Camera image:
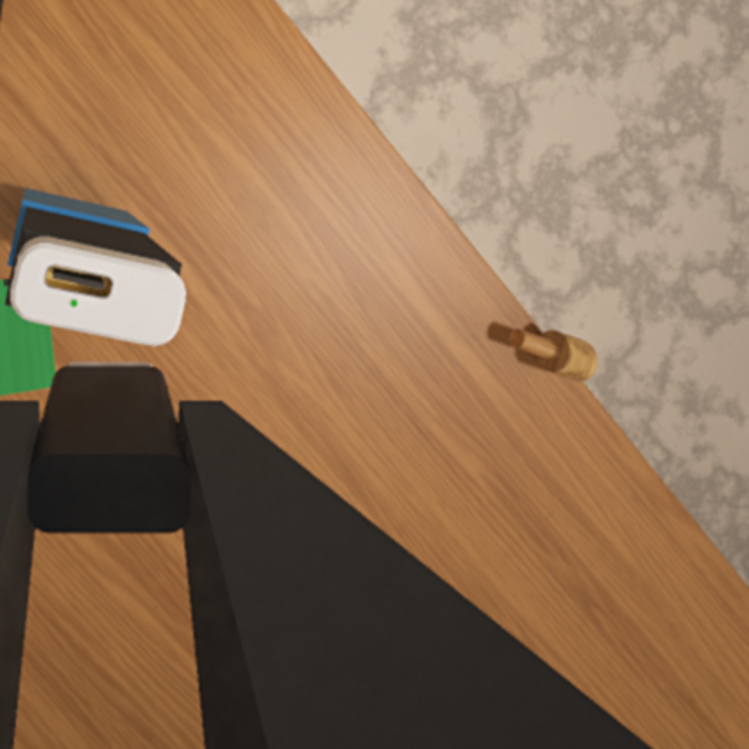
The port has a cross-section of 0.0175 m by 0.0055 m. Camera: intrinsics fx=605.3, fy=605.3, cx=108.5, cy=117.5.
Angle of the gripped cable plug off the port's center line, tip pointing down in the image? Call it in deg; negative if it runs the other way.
+3

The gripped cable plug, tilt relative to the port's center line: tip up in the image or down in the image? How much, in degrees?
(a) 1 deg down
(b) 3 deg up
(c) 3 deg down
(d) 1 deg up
c

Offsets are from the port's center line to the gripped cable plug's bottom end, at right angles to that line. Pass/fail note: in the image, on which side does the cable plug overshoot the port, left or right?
Right

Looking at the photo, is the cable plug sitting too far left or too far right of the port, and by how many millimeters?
Too far right, 3 mm

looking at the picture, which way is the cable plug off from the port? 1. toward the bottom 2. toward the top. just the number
1

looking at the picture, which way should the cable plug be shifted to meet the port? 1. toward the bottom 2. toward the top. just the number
2

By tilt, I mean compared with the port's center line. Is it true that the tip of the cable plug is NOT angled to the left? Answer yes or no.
yes

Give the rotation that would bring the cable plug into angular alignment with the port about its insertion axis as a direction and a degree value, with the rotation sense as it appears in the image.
clockwise 13 deg

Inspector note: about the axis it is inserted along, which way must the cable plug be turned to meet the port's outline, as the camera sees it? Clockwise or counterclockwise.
clockwise

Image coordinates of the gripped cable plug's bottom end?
(109, 375)

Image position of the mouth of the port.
(79, 281)

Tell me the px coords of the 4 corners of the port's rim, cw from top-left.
(48, 264), (113, 278), (109, 299), (43, 285)

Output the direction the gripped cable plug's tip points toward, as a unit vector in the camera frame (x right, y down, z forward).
[0.00, 0.10, 1.00]

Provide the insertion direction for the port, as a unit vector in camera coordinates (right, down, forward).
[-0.12, 0.04, 0.99]

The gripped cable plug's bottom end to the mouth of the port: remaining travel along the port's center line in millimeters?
Hard to tell when looking along the axis: about 37 to 55 mm. A side view would help.

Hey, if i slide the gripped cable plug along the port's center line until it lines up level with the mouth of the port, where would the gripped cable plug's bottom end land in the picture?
(89, 311)
